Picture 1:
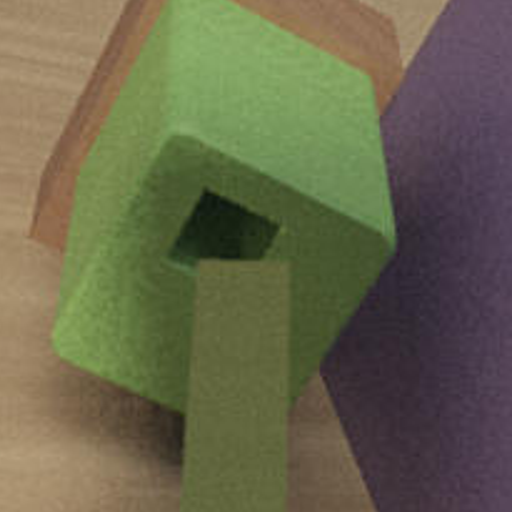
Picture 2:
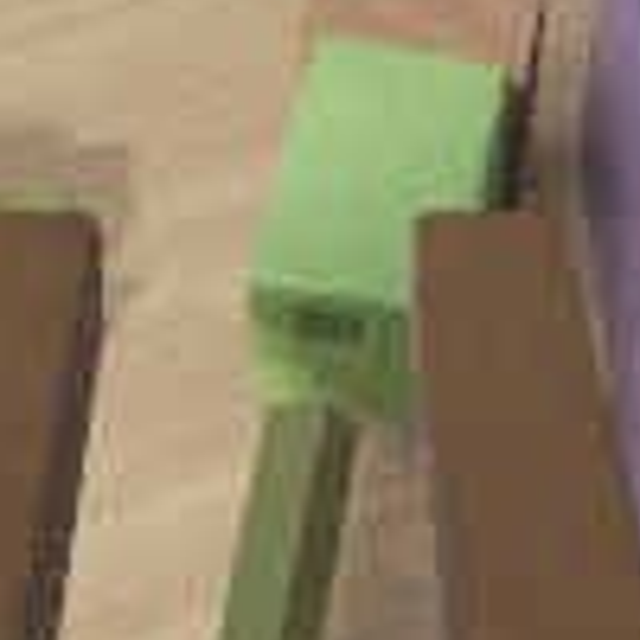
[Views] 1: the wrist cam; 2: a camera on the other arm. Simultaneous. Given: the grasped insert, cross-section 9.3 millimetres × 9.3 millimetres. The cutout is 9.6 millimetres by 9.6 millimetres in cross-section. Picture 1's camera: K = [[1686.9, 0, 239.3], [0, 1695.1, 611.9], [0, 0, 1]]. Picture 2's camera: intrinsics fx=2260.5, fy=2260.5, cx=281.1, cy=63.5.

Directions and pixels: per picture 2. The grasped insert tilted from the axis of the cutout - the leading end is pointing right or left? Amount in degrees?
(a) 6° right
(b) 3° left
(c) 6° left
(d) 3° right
b
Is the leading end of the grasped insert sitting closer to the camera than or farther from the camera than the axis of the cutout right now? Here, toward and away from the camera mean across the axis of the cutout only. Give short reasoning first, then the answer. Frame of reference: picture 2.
Picture 2: leading end at (314, 415), cutout at (330, 330)
Picture 1: leading end at (244, 296), cutout at (223, 243)
Let g be the gap along the axis, d the offset away from picture 2's camera, and s the offset to the right in picture 2
s ≈ 0.8 mm
In picture 2 it looks 11.4 mm out along the axis: 0.87 g + 0.5 d = 11.4
In picture 1 it looks 2.2 mm across the axis (right is positive): -0.57 d + 0.82 s = 2.2
Solving: g = 14.7 mm, d = -2.7 mm
Final answer: closer
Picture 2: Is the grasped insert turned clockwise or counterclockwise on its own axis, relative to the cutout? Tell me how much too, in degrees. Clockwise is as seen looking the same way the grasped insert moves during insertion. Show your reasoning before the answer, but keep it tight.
Across its leading end, its midline runs from (285, 416) to (344, 414)
Matched to the cutout, that would run from (280, 410) to (348, 421)
So it's rolled about 28° counterclockwise
Final answer: 28° counterclockwise
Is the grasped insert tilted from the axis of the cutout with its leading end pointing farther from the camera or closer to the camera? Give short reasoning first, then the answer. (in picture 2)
Leading end at (314, 415)
20 mm back along its center line: (285, 560)
If it were straight, that would be at (279, 551)
The difference has a component of 7.8 px farther from the camera
At about 3.26 px/mm, that's 7.8 / 3.26 = 2.4 mm
Its rear end leans asin(2.4 / 20) = 7° that way, so its leading end points closer to the camera
Final answer: closer
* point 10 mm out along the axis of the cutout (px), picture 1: (223, 289)
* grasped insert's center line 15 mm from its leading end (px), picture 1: (240, 391)
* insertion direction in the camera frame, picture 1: [0.00, -0.64, 0.77]
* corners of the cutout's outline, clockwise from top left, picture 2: (296, 305), (364, 319), (364, 354), (297, 341)
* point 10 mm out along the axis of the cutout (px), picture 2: (314, 393)
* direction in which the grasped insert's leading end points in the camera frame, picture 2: [0.19, -0.85, 0.49]
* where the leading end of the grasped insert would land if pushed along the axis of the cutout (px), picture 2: (338, 322)
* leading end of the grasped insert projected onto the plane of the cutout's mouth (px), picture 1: (243, 229)
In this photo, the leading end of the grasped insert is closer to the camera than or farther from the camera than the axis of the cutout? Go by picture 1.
closer
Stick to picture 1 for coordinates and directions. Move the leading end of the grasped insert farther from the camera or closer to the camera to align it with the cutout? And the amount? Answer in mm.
1.7 mm farther
